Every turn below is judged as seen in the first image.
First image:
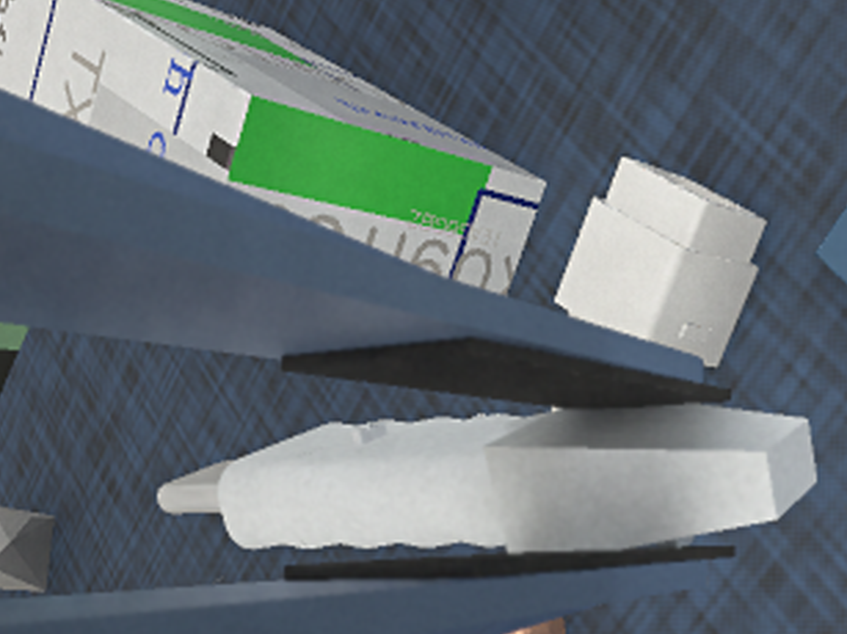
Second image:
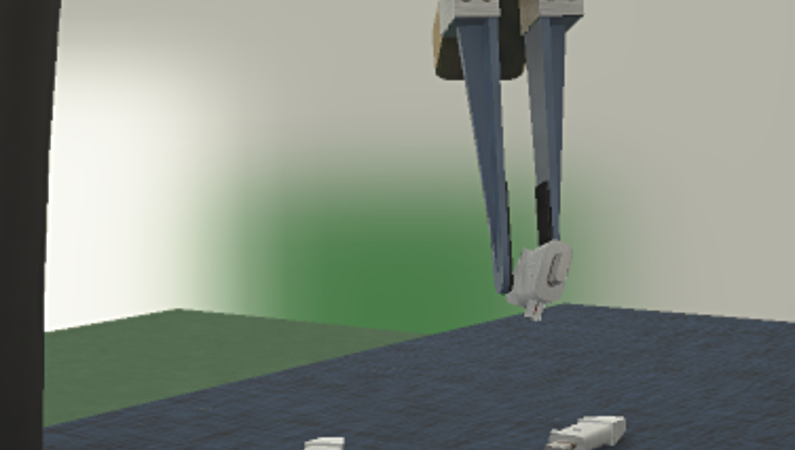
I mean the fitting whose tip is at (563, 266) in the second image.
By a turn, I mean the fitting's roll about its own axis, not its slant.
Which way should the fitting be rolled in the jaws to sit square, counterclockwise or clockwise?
Clockwise
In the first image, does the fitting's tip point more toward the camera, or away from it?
Away
